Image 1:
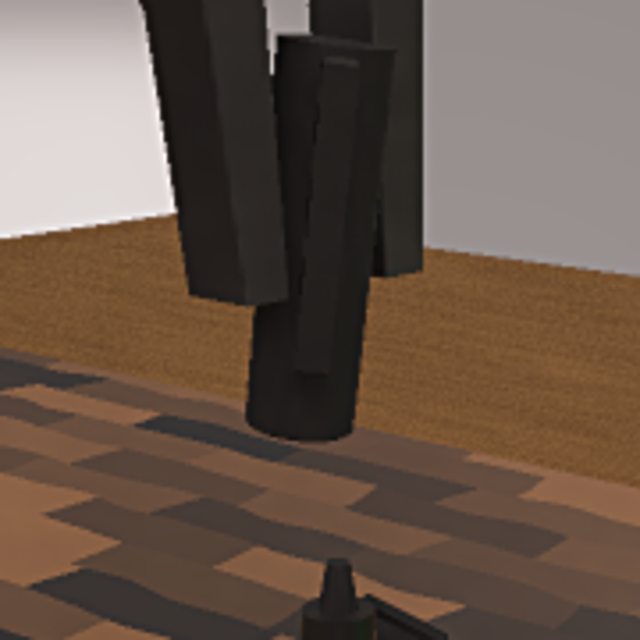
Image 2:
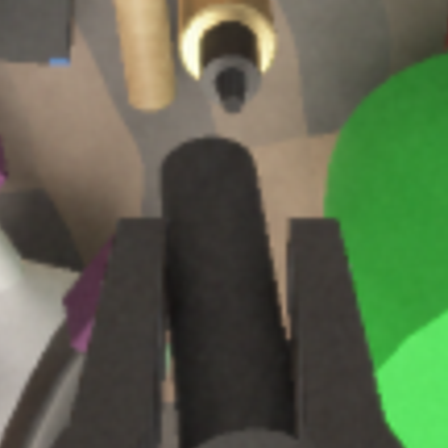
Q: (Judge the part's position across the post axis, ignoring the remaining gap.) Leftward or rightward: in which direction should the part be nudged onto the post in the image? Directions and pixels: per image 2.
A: Rightward

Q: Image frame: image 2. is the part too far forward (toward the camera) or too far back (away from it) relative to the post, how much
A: too far forward, 2 mm

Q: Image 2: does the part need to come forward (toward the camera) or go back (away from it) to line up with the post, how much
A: back, 2 mm

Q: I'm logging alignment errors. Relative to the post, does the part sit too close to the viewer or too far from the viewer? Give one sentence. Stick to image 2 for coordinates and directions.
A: It sits too close to the viewer.

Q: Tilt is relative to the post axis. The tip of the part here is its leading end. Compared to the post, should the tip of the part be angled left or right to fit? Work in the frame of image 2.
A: Right.

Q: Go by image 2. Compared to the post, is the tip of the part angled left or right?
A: Left.

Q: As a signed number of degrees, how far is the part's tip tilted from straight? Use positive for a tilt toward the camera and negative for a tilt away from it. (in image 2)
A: +5°
